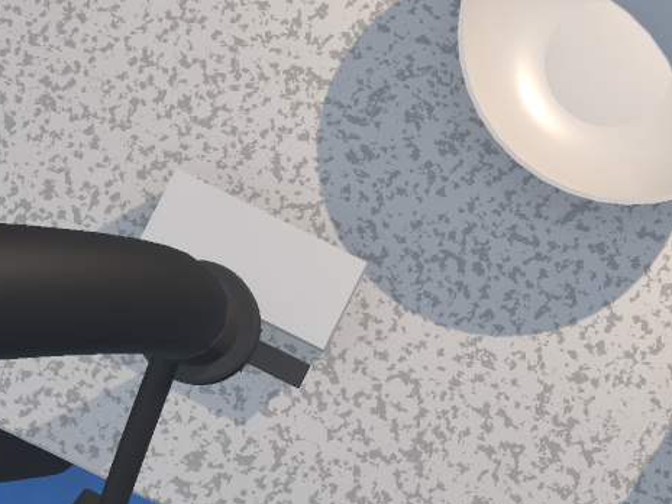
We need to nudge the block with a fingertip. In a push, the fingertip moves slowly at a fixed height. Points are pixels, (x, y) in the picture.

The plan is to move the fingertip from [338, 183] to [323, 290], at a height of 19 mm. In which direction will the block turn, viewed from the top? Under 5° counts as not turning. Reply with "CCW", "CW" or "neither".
CW

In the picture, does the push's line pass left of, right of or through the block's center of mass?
Right of it

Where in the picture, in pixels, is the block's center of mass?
[251, 262]
